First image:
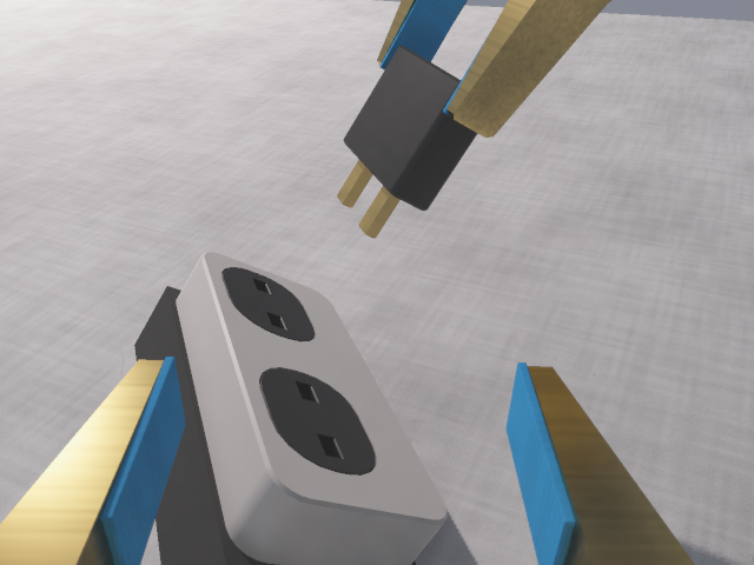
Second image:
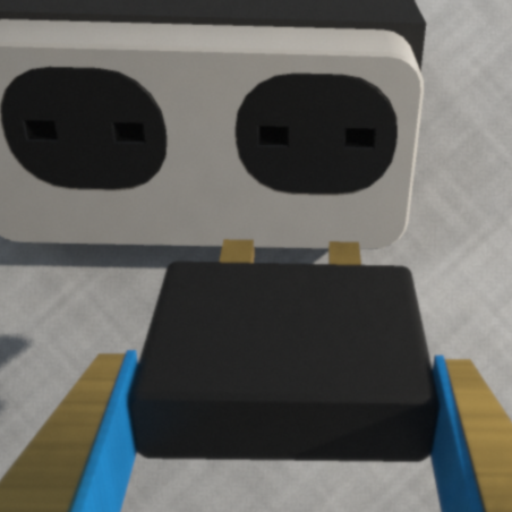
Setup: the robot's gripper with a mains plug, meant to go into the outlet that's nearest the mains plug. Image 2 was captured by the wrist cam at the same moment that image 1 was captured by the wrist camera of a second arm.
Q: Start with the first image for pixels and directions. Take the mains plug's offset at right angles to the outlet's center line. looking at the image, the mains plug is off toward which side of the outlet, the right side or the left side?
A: the right side

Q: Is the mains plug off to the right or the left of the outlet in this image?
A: The right

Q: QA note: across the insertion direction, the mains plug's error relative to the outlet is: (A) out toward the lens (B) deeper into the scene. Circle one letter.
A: A

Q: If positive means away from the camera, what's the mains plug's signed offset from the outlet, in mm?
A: -1 mm
